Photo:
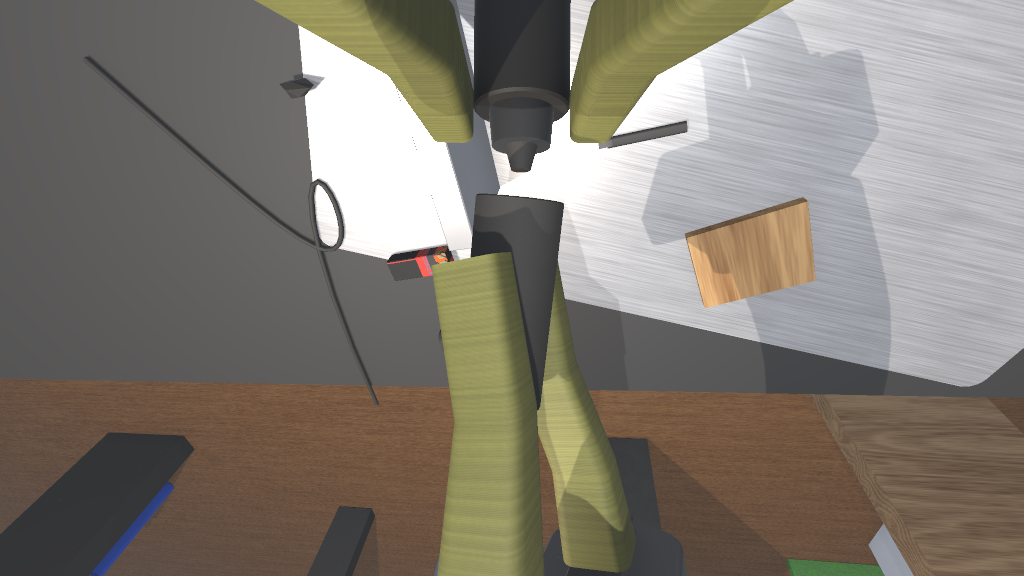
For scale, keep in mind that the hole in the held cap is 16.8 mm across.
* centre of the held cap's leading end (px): (520, 198)
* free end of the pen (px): (520, 170)
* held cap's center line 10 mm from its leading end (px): (515, 245)
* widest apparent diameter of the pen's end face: 19 px
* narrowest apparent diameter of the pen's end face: 5 px
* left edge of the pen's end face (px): (511, 170)
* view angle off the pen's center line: 75.4°
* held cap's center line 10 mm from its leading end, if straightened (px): (519, 245)
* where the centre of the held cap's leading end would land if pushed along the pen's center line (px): (520, 157)

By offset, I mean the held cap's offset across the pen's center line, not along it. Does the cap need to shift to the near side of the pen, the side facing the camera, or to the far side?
far

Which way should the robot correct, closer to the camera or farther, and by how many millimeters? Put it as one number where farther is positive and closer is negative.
+10 mm

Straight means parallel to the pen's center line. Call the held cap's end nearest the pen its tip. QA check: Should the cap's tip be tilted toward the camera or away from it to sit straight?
The tip should be tilted 8.1° away from the camera.

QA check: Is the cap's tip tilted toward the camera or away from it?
The tip is tilted 8.1° toward the camera.
